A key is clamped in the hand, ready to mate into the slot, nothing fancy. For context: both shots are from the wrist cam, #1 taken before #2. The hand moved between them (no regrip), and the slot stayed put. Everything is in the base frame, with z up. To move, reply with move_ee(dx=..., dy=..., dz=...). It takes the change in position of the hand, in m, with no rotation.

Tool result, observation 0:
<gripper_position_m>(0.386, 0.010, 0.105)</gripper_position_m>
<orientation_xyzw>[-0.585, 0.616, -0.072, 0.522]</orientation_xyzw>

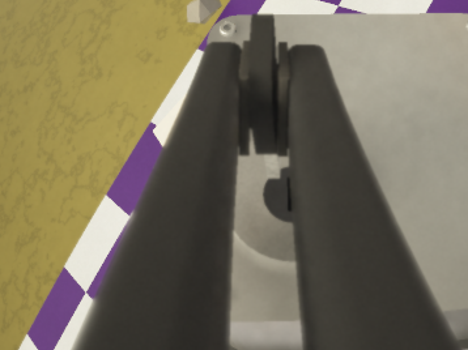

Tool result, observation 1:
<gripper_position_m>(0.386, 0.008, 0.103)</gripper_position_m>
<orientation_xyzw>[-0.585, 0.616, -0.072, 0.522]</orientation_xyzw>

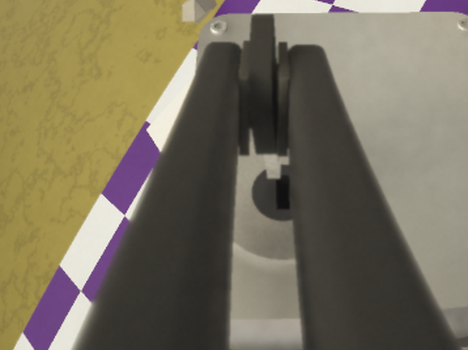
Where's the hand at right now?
(0.386, 0.008, 0.103)
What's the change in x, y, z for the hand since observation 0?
(0.000, -0.002, -0.002)
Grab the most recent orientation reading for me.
[-0.585, 0.616, -0.072, 0.522]
